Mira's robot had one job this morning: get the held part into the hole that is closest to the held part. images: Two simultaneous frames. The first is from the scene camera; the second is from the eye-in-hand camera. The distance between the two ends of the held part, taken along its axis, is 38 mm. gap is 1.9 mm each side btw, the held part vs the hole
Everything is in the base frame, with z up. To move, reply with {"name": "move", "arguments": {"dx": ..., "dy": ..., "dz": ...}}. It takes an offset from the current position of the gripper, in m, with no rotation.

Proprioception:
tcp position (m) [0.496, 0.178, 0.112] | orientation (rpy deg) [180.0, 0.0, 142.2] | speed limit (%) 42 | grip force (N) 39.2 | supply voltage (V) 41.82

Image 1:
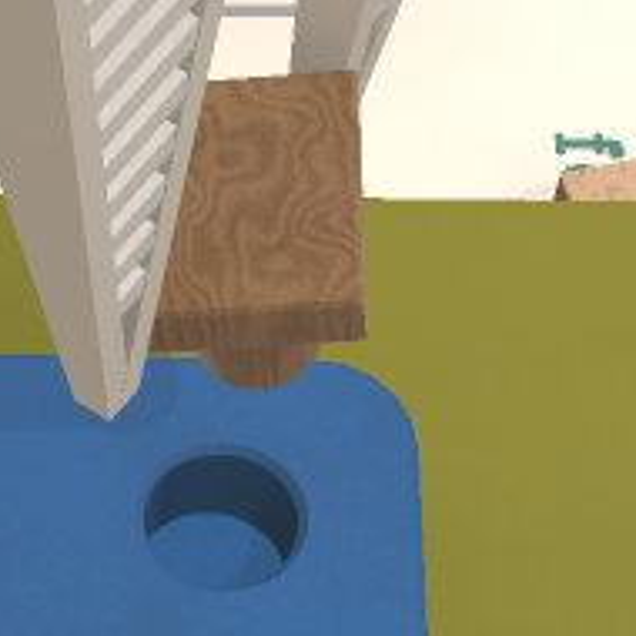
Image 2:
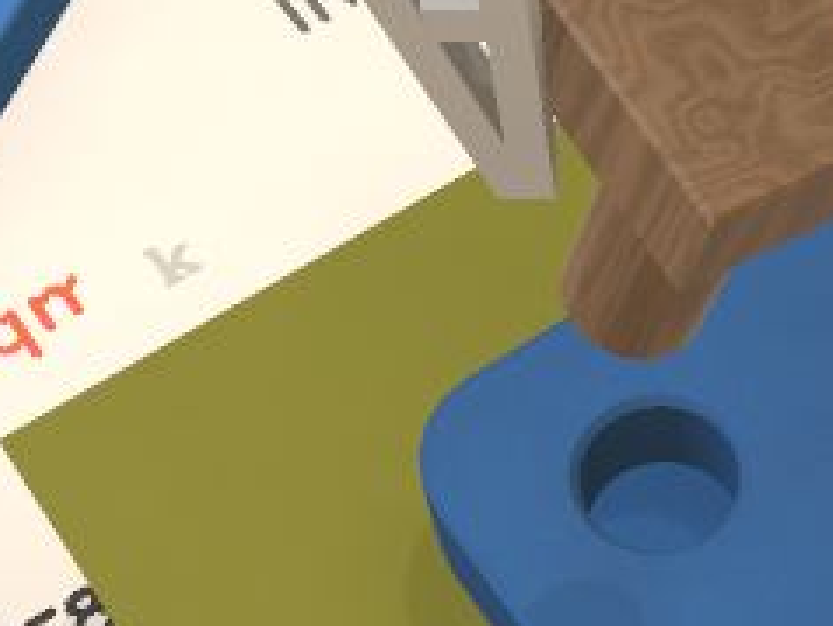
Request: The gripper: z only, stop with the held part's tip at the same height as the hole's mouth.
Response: {"name": "move", "arguments": {"dx": 0.000, "dy": 0.000, "dz": -0.034}}
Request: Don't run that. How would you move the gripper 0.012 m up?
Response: {"name": "move", "arguments": {"dx": 0.000, "dy": 0.000, "dz": 0.012}}
